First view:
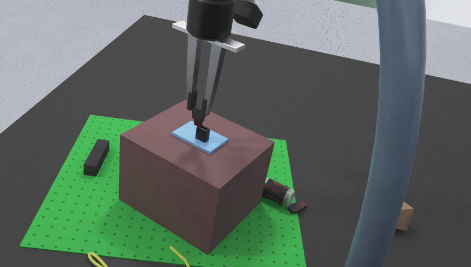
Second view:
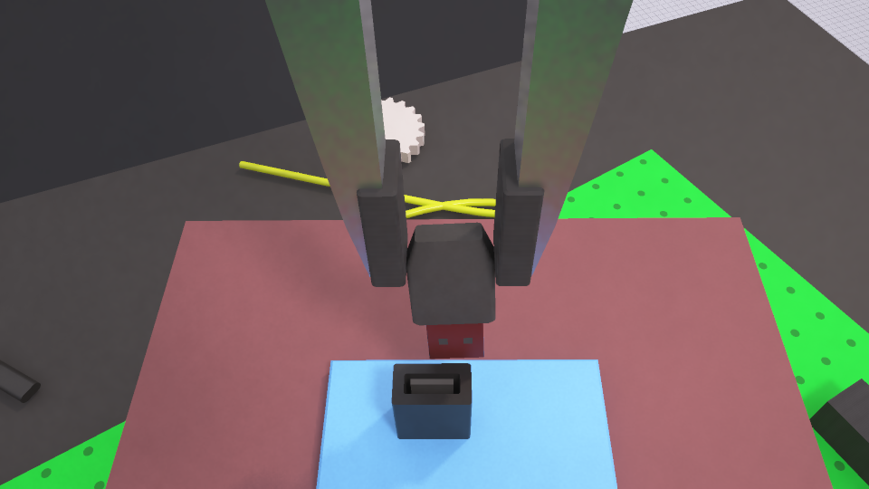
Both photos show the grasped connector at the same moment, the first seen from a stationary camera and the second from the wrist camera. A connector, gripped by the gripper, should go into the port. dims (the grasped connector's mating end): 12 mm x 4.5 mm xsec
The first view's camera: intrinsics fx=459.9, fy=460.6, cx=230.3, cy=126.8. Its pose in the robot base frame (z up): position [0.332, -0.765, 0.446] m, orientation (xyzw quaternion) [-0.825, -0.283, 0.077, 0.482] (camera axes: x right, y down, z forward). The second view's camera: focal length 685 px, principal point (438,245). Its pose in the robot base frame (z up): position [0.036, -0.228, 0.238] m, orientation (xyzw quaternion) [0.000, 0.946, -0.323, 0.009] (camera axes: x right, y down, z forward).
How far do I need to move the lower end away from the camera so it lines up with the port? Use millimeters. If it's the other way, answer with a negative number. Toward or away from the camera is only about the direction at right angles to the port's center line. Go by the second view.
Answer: -5.8

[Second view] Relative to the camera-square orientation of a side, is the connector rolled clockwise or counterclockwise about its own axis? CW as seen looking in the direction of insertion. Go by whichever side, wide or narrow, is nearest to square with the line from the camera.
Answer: Clockwise

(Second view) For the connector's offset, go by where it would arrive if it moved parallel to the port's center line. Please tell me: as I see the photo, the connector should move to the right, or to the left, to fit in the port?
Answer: To the left

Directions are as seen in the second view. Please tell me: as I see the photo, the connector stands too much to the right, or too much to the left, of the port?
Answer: Too much to the right

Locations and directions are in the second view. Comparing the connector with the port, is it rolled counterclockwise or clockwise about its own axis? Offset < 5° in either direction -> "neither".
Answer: neither

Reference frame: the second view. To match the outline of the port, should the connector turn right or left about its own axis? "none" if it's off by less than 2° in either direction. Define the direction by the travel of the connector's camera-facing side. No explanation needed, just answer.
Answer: none

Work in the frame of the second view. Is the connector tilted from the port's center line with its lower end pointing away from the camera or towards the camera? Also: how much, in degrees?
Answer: Towards, 13°

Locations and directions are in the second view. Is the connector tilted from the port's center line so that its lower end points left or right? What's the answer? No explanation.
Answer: Right

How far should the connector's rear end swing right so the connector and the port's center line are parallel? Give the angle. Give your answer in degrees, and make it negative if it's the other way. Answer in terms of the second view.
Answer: +3
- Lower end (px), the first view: (198,125)
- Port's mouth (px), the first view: (203,127)
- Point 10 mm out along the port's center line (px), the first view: (204,121)
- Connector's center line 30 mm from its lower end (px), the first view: (198,109)
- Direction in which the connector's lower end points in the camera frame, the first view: [-0.06, 0.72, 0.69]
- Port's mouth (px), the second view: (432,383)
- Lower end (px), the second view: (456,351)
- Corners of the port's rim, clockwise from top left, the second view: (404,373), (459,373), (460,393), (403,394)
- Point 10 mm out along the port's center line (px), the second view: (430,362)
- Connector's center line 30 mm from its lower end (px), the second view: (449,247)
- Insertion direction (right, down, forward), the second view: [0.02, 0.61, 0.79]
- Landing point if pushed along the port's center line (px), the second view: (456,359)
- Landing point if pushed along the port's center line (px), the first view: (197,127)

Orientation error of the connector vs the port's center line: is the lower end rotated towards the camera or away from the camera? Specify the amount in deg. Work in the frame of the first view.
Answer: Away, 12°
